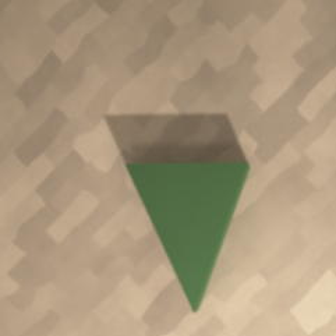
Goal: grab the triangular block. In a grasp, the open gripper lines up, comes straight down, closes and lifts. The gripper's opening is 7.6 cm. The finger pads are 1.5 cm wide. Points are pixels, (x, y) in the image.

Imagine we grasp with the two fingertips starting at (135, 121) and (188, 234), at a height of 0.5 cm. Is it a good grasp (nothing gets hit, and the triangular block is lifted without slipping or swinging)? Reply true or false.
false
